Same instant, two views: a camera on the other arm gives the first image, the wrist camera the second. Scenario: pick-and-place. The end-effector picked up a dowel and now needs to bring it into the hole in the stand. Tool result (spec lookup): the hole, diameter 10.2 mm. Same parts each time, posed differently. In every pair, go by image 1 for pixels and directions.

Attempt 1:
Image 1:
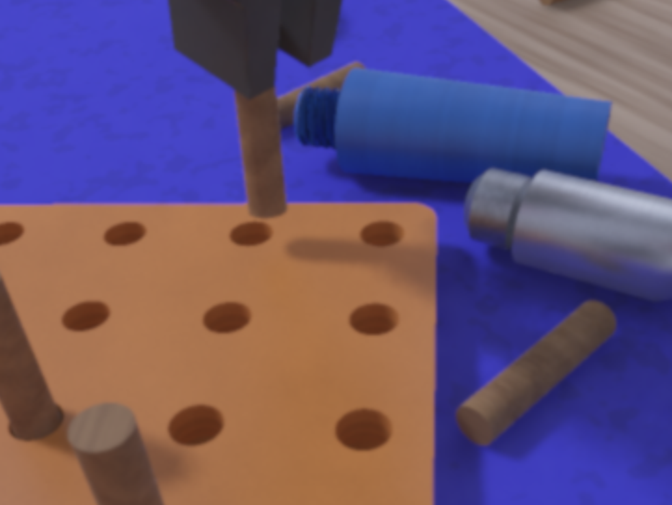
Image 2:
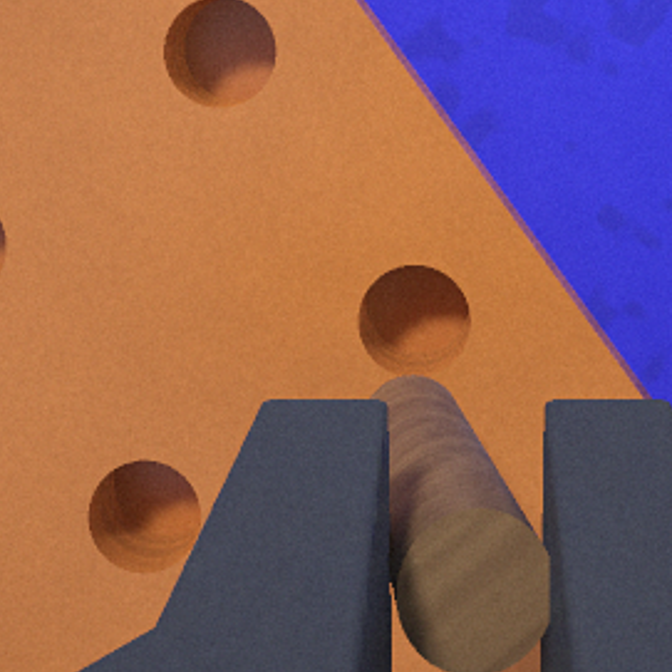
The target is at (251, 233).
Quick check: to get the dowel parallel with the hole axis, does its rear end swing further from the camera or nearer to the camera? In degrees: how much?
9.5° nearer
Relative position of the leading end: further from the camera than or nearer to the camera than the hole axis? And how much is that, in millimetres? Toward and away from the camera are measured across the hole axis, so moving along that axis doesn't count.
5 mm nearer
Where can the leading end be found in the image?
(268, 210)
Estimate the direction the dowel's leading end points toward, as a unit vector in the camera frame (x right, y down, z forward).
[0.06, 0.82, 0.57]

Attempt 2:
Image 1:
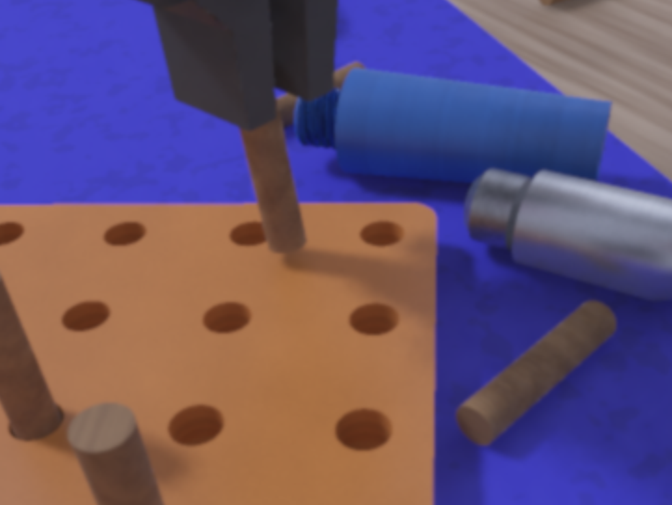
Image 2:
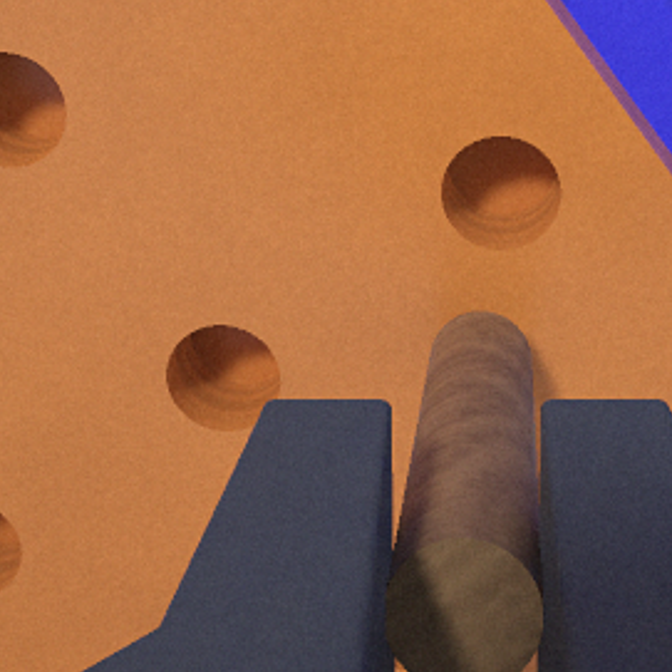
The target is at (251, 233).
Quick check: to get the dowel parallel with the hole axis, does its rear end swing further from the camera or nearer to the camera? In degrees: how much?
6.8° nearer
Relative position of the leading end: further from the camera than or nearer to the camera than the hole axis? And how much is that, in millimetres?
11 mm nearer
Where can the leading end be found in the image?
(287, 243)
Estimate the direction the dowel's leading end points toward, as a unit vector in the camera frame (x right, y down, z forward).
[0.17, 0.77, 0.61]
